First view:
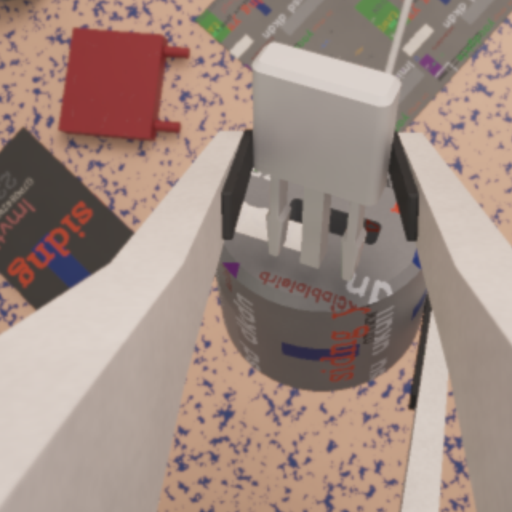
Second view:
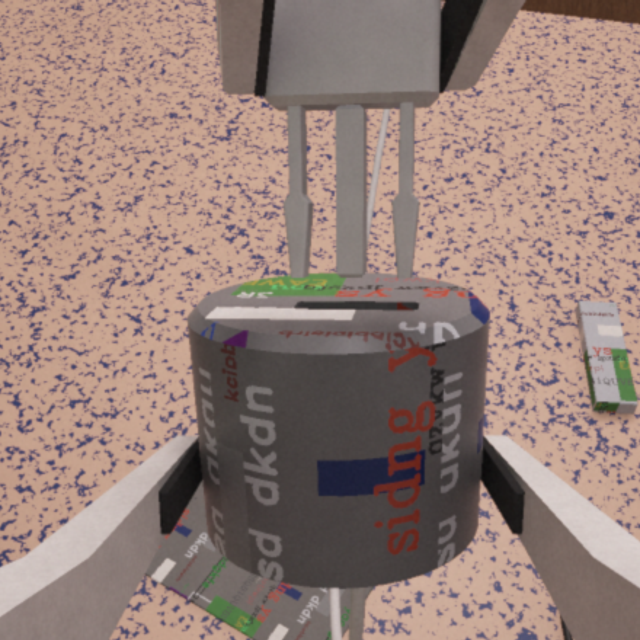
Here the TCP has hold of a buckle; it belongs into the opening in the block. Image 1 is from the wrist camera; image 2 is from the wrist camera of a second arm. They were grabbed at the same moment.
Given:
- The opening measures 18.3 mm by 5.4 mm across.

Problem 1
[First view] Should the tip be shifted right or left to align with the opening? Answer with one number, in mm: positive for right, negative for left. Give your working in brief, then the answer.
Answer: Tip at [313, 259], opening at [333, 220]
Gap along the axis ≈ 6.8 mm
Pushed straight in, it lands at [313, 278]
Its miss has a component of 18.7 px left
Scale that way ≈ 5.41 px/mm
Offset = 18.7 / 5.41 = 3.5 mm
Answer: +3.5
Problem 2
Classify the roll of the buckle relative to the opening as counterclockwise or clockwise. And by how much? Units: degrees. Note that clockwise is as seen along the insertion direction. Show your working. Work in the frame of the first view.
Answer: Across its tip, its midline runs from [273, 245] to [354, 272]
Matched to the opening, that would run from [272, 246] to [355, 271]
So it's rolled about 2° clockwise
Answer: Clockwise, 2°
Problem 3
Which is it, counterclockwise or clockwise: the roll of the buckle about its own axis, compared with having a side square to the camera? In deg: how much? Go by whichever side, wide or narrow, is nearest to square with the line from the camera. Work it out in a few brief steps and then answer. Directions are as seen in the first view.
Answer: Across its tip, its midline runs from [273, 245] to [354, 272]
Square to the camera, that would run from [269, 256] to [357, 262]
So it's rolled about 18° clockwise
Answer: Clockwise, 18°
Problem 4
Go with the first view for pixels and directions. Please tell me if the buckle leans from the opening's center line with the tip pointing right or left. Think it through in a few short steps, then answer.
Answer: Tip at [313, 259]
30 mm back along its center line: [322, 133]
If it were straight, that would be at [313, 152]
The difference has a component of 8.2 px right
At about 6.71 px/mm, that's 8.2 / 6.71 = 1.2 mm
Its tail end leans asin(1.2 / 30) = 2° that way, so its tip points left
Answer: Left
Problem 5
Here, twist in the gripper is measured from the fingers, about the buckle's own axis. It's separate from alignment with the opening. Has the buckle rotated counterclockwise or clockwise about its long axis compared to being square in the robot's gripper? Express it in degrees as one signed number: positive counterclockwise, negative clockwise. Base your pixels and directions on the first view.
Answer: -21
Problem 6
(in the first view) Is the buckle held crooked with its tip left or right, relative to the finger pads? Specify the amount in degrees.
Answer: Left, 2°
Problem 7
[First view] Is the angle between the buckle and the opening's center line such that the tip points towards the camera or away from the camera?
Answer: Towards
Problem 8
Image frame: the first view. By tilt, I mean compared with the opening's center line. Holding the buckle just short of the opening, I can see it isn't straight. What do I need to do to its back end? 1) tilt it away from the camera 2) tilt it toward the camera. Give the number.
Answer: 2
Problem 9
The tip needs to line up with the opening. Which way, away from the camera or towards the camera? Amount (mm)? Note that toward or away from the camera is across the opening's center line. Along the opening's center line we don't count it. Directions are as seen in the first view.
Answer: Away, 12.5 mm
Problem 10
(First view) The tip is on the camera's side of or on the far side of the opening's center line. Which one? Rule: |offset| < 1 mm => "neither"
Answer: Camera's side
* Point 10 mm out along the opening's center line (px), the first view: [334, 189]
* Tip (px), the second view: [351, 277]
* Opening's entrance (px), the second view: [356, 305]
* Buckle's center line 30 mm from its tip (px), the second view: [351, 19]
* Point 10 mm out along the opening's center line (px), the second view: [355, 236]
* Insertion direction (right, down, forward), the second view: [0.02, 0.92, 0.39]
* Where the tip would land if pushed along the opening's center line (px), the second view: [352, 328]
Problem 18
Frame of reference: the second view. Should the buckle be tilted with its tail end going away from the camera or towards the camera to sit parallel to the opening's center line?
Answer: Towards
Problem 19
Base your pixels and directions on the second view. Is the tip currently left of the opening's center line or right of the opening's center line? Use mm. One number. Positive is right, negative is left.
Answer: -0.6
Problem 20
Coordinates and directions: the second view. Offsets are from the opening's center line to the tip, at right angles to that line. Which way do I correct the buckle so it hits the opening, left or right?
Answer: right
